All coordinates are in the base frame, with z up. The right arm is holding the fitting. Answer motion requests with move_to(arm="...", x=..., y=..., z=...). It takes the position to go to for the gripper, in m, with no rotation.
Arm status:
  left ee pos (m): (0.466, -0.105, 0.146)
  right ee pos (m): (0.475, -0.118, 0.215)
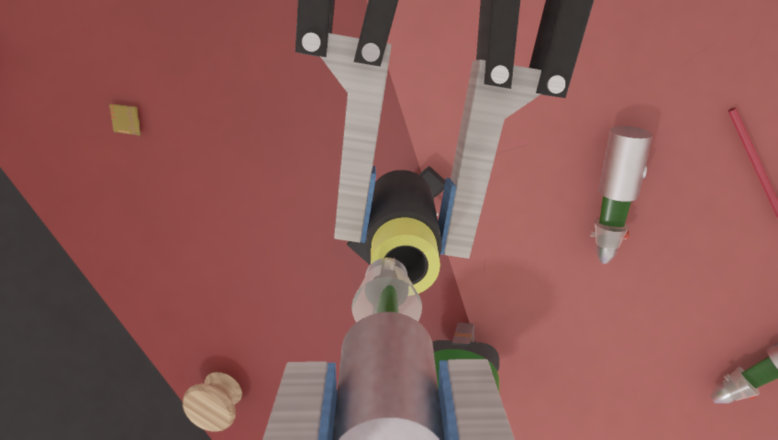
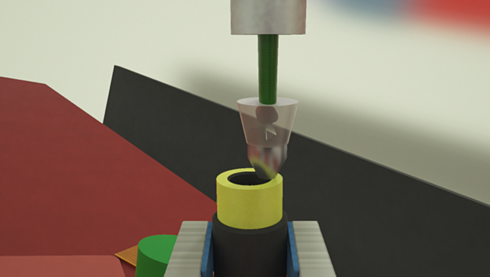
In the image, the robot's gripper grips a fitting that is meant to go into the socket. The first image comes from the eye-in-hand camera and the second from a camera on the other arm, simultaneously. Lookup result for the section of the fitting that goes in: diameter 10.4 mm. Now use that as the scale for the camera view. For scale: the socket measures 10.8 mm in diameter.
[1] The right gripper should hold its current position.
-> move_to(arm="right", x=0.475, y=-0.118, z=0.215)
